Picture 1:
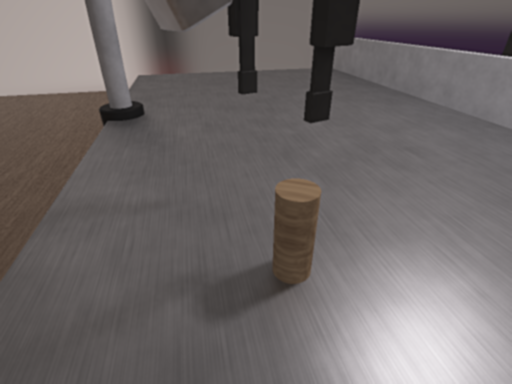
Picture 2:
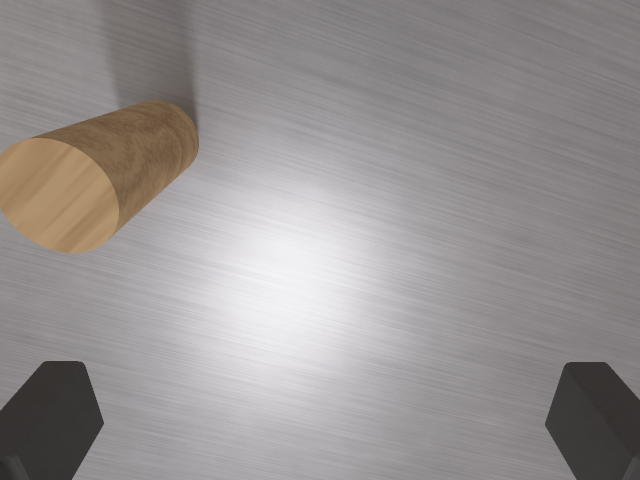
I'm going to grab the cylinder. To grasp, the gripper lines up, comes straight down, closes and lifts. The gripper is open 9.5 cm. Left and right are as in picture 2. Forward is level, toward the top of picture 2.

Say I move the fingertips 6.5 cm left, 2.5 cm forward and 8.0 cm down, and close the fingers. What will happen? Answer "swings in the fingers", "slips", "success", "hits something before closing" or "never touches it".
success
